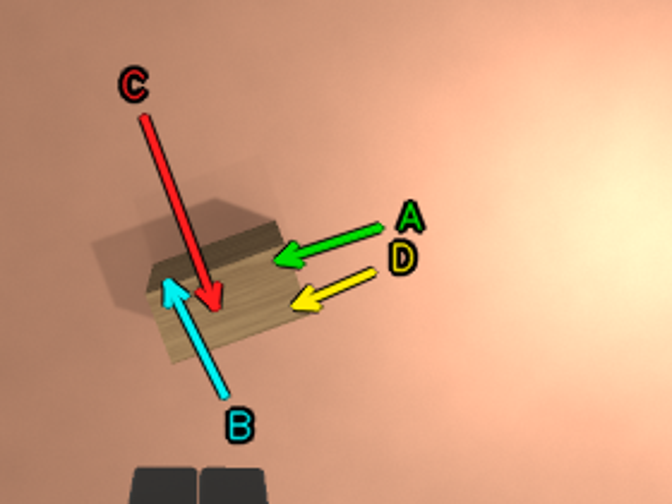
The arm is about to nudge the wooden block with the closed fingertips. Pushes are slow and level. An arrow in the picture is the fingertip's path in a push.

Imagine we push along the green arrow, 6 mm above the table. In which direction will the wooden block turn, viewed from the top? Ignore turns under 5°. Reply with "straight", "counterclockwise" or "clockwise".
straight
